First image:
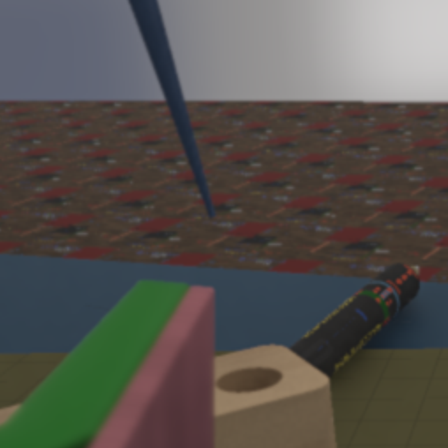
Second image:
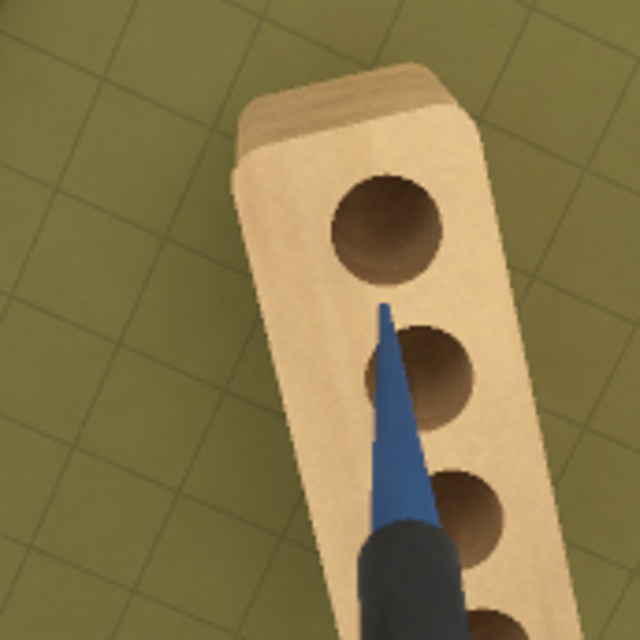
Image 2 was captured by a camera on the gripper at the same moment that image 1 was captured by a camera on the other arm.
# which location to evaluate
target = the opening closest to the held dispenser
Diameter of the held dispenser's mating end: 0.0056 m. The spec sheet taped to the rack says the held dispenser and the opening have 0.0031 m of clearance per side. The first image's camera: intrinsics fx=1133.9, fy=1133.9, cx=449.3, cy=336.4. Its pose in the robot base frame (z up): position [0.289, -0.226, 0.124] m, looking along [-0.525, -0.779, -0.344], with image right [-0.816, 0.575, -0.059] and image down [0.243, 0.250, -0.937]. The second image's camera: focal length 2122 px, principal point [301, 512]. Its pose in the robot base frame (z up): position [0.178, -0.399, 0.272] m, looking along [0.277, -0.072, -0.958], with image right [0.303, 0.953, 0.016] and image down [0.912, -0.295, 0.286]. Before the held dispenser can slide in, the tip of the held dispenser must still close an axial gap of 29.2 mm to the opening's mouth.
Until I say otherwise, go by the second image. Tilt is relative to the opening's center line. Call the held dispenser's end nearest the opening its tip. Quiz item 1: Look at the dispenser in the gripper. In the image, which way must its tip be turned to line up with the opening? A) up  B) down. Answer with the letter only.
B

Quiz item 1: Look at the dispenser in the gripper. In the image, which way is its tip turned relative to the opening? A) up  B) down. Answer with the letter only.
A
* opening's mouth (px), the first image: [249, 379]
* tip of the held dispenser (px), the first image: [212, 216]
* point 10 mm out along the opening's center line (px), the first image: [242, 325]
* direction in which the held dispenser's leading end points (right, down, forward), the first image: [0.23, 0.90, 0.37]
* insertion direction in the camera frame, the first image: [0.06, 0.94, 0.34]
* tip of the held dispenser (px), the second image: [384, 308]
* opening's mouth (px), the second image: [386, 231]
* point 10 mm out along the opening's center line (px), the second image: [392, 247]
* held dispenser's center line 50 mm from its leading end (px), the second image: [408, 563]
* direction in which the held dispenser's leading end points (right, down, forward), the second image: [0.00, -0.45, 0.90]
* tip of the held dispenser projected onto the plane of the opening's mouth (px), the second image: [369, 253]
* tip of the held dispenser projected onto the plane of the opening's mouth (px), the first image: [234, 378]
